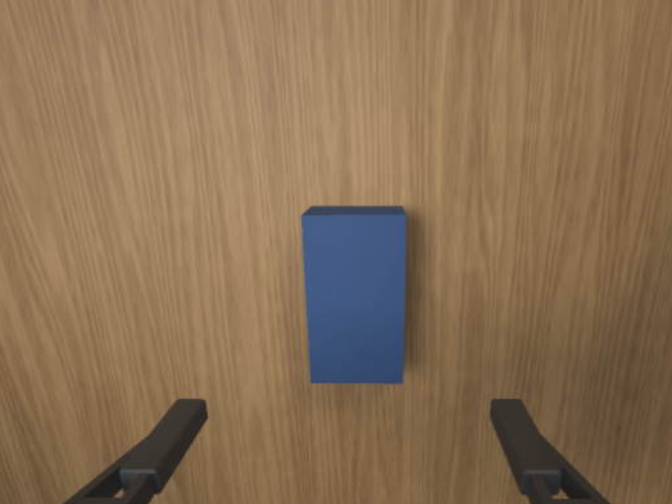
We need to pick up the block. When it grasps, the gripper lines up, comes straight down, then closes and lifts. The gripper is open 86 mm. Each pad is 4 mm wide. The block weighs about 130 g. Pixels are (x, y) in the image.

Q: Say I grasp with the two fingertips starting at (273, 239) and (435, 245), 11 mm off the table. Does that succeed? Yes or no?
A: Yes
